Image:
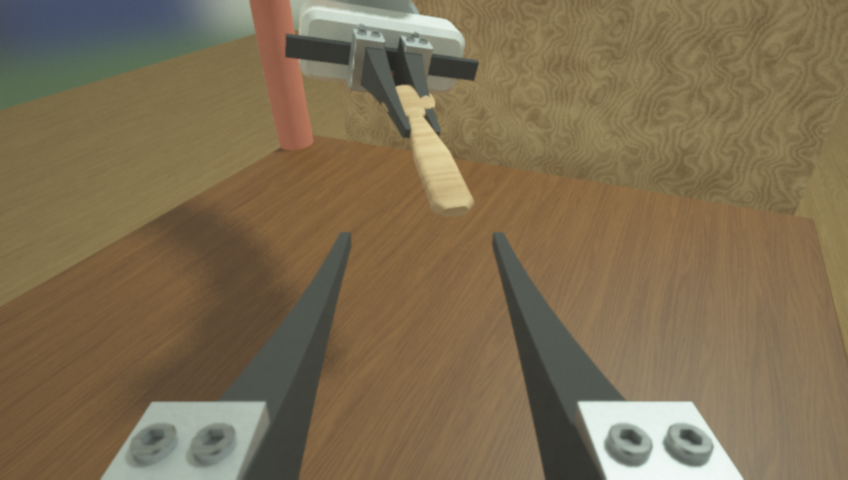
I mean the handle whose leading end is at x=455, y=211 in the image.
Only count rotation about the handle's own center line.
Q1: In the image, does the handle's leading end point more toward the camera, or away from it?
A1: Toward
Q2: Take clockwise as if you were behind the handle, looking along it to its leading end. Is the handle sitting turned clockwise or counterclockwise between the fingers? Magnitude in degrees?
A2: Clockwise, 14°
